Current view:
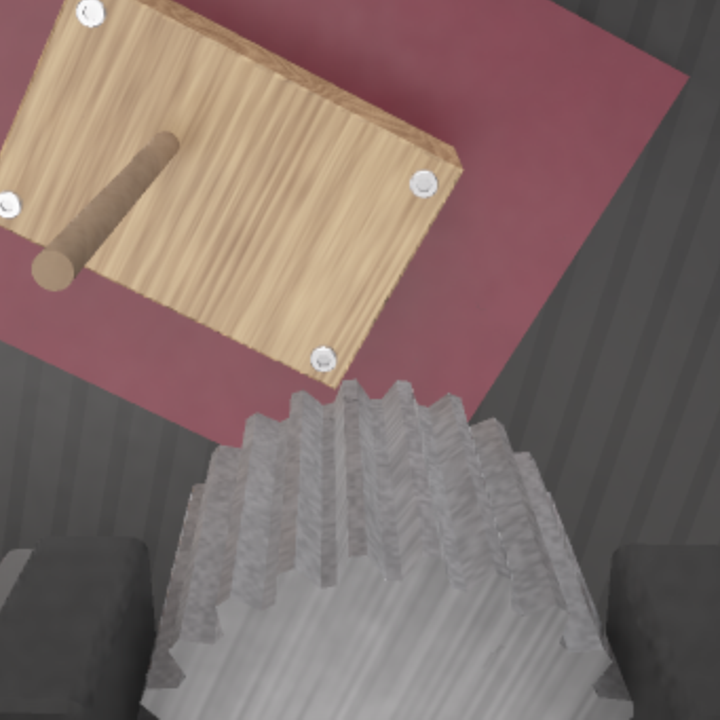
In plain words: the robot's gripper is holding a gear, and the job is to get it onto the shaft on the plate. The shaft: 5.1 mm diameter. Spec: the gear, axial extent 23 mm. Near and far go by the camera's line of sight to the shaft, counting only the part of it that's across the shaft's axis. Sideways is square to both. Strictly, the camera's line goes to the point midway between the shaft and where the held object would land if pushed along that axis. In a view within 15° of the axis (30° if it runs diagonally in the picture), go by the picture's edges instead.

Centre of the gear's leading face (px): [369, 547]
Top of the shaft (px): [52, 271]
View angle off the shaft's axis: 27°
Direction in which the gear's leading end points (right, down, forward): [0.01, -0.29, 0.96]
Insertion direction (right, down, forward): [0.04, -0.29, 0.96]
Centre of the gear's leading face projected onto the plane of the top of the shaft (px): [367, 374]
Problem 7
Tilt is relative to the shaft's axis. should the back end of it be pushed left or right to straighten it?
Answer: left
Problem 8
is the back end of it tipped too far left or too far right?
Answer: right
